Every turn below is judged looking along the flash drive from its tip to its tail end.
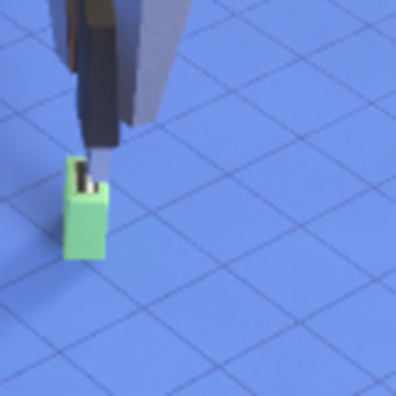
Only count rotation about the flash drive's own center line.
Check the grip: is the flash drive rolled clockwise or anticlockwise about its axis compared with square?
anticlockwise
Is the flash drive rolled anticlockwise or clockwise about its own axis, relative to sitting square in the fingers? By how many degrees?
25° anticlockwise
